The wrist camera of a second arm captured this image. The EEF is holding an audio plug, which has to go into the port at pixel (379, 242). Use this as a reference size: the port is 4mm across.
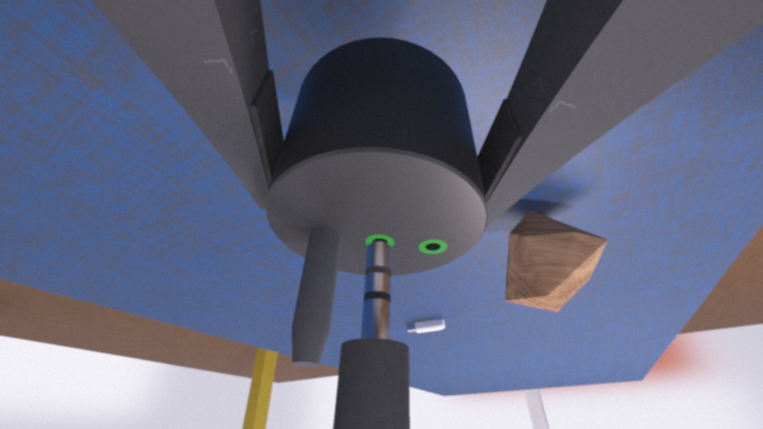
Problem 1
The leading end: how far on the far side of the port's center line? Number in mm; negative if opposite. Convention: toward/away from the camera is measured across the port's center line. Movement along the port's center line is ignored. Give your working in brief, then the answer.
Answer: Leading end at [379, 244], port at [379, 242]
Gap along the axis ≈ 18.8 mm
Pushed straight in, it lands at [383, 153]
Its miss has a component of 86.3 px closer to the camera
Scale that way ≈ 2.81 px/mm
Offset = 86.3 / 2.81 = 30.7 mm
Answer: -30.7
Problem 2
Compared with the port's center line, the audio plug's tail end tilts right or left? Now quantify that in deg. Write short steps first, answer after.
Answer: Leading end at [379, 244]
20 mm back along its center line: [372, 406]
If it were straight, that would be at [372, 406]
The difference has a component of 0.0 px left
At about 9.33 px/mm, that's 0.0 / 9.33 = 0.0 mm
Its tail end leans asin(0.0 / 20) = 0° that way
Answer: 0°
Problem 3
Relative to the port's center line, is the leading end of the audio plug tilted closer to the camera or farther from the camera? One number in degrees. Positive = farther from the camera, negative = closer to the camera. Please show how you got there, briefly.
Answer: If it were straight, the audio plug would be seen about 60° from end-on
It's seen about 60° from end-on
Its tail end leans 60 - 60 = 0°
Answer: 0
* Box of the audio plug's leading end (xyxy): [371, 240, 388, 249]
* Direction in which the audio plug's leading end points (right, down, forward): [0.03, -0.81, 0.58]
